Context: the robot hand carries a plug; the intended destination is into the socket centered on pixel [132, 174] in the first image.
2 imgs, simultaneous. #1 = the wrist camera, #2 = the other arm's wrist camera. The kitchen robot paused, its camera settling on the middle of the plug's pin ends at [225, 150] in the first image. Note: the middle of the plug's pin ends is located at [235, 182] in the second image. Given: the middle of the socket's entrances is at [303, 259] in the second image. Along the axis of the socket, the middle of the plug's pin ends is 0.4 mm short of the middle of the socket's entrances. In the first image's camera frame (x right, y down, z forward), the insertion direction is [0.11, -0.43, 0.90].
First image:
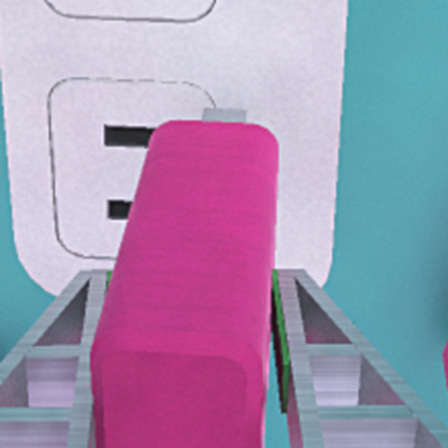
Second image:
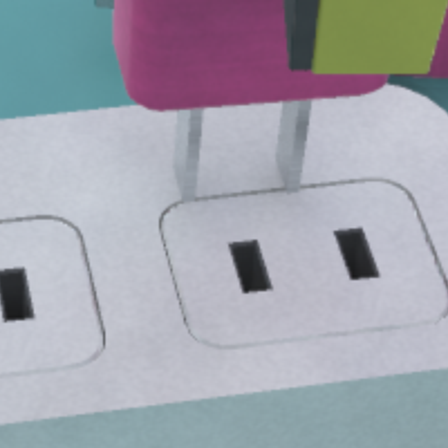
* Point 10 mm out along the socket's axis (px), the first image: [121, 208]
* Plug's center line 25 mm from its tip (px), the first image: [209, 246]
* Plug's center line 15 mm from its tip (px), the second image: [246, 83]
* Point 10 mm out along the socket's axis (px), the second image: [310, 196]
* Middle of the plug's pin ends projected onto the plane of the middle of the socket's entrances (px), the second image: [235, 184]
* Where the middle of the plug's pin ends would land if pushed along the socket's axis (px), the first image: [225, 149]

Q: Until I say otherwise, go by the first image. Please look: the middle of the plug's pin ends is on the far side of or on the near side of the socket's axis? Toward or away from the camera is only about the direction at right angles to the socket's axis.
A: Near side

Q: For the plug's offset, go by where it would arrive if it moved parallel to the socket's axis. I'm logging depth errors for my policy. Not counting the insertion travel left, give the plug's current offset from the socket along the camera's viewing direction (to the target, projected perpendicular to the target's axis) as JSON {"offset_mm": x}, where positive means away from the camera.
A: {"offset_mm": -8.3}

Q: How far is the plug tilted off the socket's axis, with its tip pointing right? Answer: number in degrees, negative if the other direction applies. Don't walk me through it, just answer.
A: -1

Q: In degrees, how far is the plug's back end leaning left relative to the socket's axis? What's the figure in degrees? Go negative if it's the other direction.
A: -1

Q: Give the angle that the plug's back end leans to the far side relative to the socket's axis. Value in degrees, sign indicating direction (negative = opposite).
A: 2
